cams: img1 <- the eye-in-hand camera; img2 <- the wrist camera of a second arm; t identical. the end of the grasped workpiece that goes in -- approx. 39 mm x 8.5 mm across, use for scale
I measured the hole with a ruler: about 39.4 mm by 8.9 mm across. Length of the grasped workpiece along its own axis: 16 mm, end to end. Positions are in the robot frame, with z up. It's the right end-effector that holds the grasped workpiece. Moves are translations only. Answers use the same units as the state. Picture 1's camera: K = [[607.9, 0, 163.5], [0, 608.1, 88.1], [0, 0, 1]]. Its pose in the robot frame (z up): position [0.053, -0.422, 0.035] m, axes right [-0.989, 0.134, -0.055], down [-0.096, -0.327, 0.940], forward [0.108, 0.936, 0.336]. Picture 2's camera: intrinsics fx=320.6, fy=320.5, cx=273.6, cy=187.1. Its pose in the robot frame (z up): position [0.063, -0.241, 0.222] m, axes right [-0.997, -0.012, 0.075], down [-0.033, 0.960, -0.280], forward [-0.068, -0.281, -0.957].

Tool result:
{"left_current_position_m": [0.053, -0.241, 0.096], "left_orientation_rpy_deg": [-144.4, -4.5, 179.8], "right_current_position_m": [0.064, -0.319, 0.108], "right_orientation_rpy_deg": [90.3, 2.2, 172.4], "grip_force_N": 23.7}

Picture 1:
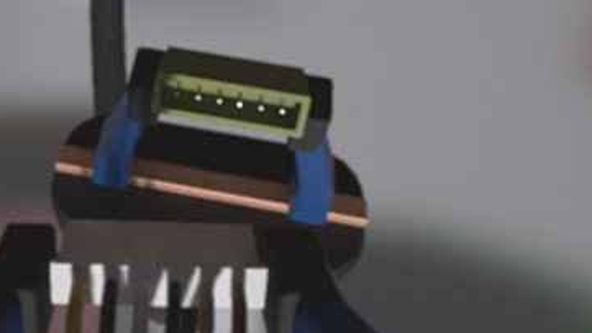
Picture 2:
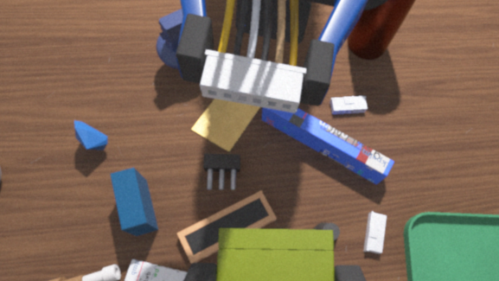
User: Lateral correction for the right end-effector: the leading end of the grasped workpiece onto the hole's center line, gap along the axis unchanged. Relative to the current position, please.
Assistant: [-0.012, -0.001, -0.010]
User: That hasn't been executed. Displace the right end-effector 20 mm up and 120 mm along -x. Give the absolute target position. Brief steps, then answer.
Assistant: Now at [0.064, -0.319, 0.108]
Move by [-0.120, 0.000, 0.020]
x: 0.064 - 0.120 = -0.056
y: -0.319 + 0.000 = -0.319
z: 0.108 + 0.020 = 0.128
So: [-0.056, -0.319, 0.128]
